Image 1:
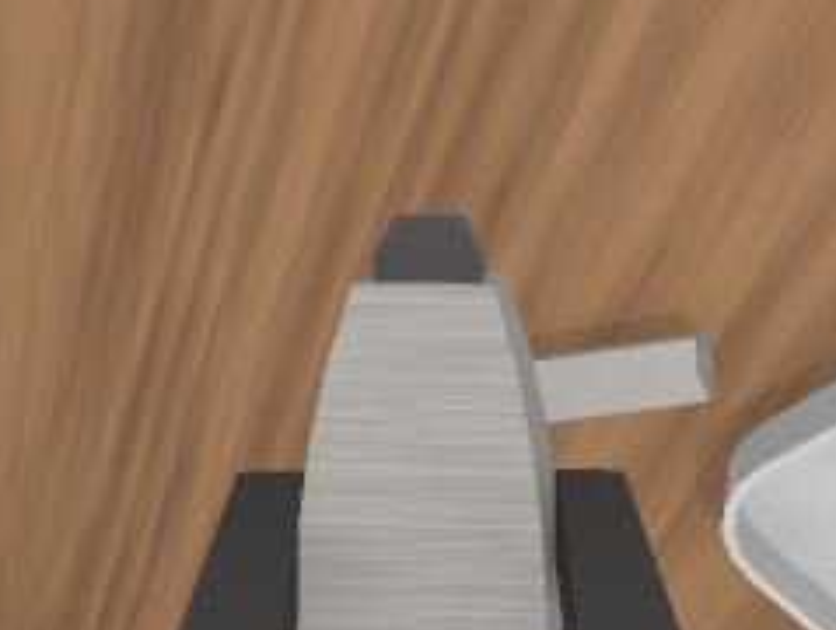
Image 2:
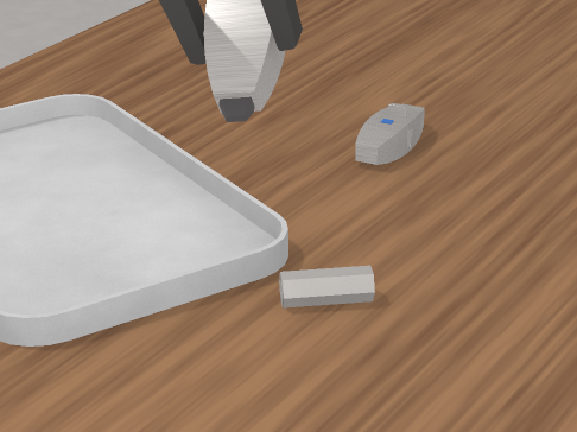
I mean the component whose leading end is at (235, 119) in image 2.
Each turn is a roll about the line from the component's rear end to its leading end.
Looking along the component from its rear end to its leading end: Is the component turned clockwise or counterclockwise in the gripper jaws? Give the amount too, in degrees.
8.8° counterclockwise

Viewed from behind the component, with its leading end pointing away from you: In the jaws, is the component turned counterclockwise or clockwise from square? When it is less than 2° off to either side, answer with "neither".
counterclockwise
